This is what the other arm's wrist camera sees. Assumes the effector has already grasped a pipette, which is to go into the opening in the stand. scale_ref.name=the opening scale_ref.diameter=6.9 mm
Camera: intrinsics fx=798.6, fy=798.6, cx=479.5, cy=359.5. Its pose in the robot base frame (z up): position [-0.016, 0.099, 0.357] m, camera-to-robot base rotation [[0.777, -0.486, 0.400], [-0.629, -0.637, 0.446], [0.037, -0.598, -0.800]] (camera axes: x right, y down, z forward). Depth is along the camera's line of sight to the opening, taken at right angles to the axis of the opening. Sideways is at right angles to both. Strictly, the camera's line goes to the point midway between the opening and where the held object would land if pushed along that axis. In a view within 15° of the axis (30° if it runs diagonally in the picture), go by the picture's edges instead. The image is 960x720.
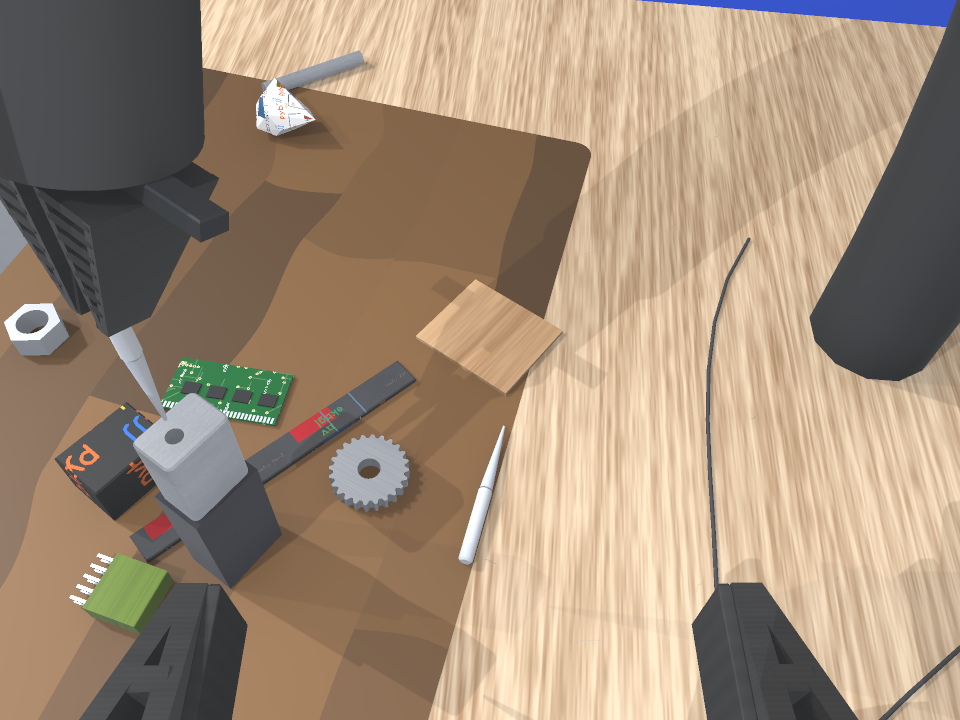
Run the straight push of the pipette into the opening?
Yes. It's lined up and straight, so push it straight in.
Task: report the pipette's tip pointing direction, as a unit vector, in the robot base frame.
[0.00, 0.01, -1.00]
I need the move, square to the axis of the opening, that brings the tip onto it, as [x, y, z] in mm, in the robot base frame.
[0.0, 0.0, 0.0]
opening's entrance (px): [174, 436]
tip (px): [165, 419]
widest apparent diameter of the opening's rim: 20 px
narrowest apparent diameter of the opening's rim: 15 px
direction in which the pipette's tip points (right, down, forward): [-0.04, 0.59, 0.80]
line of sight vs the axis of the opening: 36 deg
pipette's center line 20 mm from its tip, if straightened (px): [148, 386]
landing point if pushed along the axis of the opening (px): [174, 436]
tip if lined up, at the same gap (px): [165, 419]
